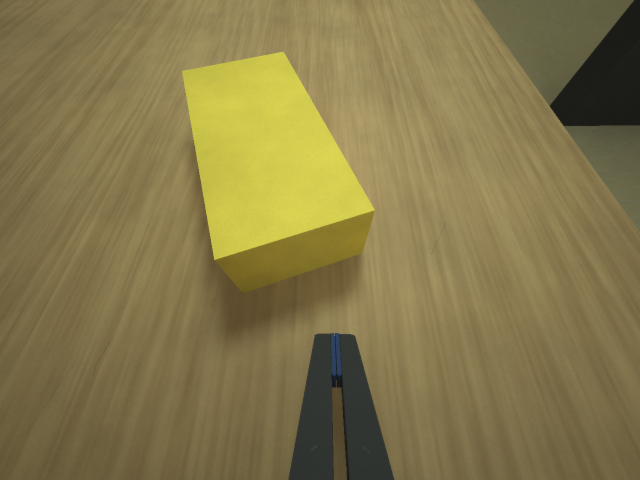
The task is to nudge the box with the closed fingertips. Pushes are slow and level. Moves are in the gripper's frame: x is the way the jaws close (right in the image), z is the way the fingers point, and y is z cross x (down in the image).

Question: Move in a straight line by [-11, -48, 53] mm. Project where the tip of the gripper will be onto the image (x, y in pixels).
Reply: [314, 206]

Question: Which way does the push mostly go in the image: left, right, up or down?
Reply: up

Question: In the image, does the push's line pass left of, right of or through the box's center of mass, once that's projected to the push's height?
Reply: Right of it

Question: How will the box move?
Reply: It slides, and turns counterclockwise by about 5° (seen from above).

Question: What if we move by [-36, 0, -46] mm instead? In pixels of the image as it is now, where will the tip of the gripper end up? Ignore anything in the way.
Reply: [204, 450]

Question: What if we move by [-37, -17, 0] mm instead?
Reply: [246, 303]
